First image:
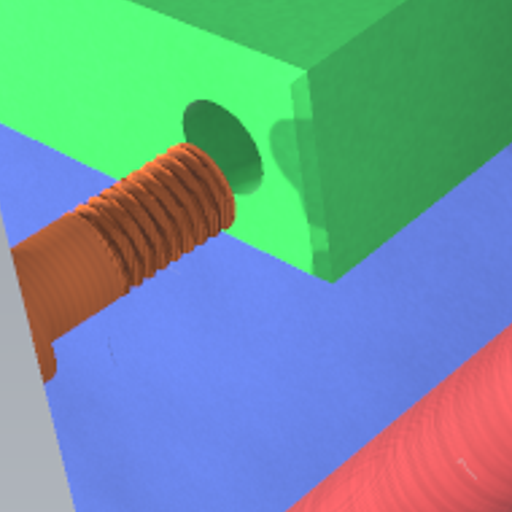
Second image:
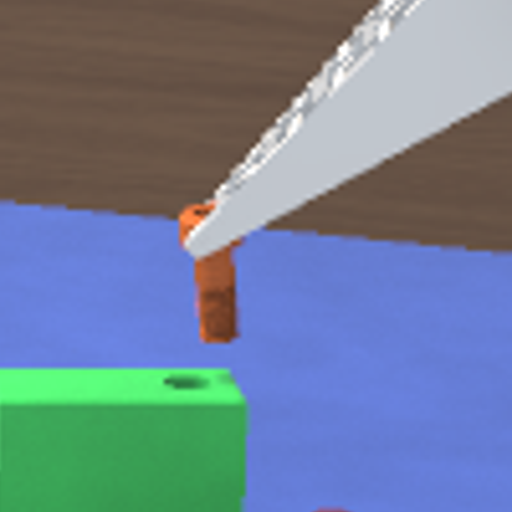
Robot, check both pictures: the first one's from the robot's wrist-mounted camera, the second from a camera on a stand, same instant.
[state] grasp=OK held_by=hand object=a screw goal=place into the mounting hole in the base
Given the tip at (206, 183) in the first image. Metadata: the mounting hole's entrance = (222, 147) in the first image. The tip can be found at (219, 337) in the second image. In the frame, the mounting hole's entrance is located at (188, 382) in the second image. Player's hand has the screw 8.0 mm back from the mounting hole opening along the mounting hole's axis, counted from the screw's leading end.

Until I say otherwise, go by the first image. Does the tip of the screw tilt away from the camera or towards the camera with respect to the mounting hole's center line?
towards

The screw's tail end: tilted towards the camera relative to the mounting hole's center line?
no

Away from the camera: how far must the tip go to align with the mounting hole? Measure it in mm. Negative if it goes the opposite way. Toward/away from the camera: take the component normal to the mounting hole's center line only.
8

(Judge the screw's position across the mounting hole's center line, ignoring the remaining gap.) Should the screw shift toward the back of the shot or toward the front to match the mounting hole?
Toward the back
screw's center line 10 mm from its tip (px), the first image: (106, 246)
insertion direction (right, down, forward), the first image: [0.74, -0.51, 0.44]
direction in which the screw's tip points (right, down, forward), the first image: [0.80, -0.50, 0.33]
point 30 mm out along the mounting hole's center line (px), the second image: (193, 235)
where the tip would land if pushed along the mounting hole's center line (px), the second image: (218, 376)
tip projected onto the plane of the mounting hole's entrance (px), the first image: (275, 133)

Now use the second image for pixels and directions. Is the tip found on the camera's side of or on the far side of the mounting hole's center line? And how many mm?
5 mm to the far side
